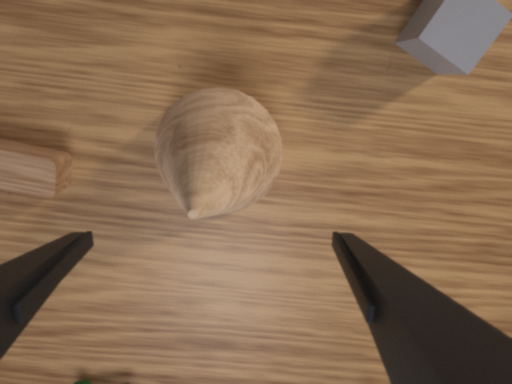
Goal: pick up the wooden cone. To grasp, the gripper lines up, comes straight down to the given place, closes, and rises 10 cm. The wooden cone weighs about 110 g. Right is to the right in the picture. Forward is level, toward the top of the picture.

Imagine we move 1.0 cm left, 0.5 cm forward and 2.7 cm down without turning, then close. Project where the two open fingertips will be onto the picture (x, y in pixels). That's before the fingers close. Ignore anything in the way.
(95, 198) and (294, 199)

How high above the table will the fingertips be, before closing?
8.6 cm

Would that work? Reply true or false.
true
